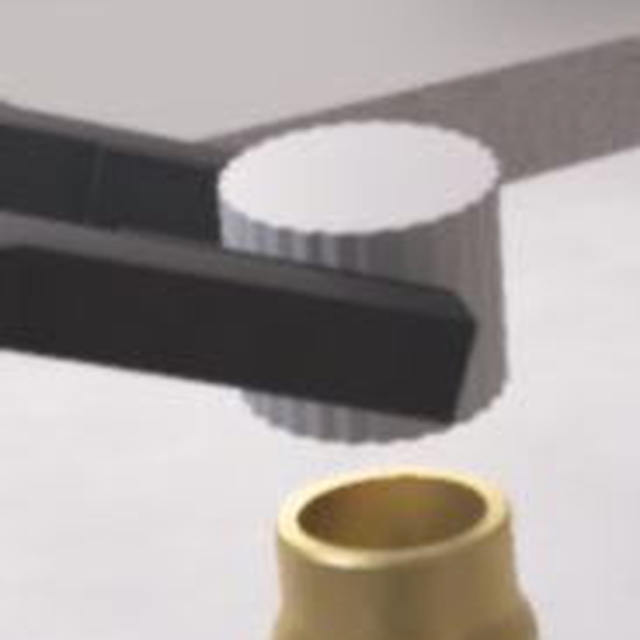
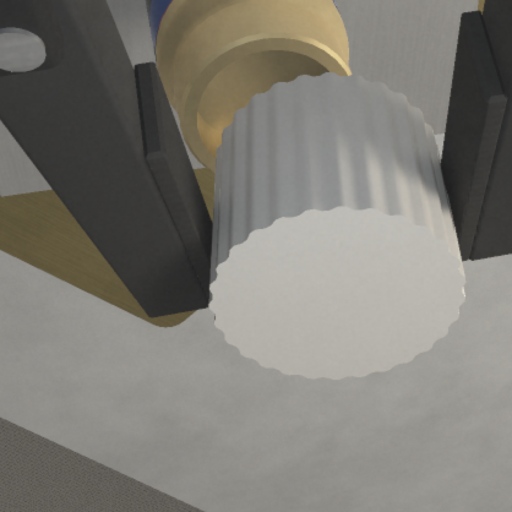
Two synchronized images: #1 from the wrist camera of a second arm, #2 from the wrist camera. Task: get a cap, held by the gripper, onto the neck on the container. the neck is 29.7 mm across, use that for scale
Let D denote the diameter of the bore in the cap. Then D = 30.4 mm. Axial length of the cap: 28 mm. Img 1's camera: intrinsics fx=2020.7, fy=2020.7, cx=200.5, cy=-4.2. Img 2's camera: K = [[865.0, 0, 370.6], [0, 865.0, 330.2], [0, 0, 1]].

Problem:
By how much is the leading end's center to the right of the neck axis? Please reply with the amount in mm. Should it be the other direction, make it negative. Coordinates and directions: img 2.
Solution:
6.0

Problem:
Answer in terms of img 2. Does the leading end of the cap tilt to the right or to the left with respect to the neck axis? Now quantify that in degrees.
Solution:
Right, 10°

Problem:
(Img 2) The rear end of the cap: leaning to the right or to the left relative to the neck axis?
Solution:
Left
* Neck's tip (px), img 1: [391, 511]
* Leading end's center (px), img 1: [372, 376]
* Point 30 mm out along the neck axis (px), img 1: [368, 278]
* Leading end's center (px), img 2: [328, 169]
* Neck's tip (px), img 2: [271, 116]
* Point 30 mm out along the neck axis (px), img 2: [308, 239]
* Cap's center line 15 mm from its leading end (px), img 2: [333, 236]
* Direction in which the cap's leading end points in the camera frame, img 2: [-0.08, -0.77, 0.64]
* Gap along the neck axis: 15.5 mm
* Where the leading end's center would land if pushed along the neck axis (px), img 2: [308, 110]
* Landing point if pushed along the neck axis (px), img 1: [384, 492]

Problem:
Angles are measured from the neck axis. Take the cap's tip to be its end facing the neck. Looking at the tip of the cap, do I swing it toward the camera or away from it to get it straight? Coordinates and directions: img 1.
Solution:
Toward

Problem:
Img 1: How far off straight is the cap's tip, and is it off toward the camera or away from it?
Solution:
10°, away from the camera
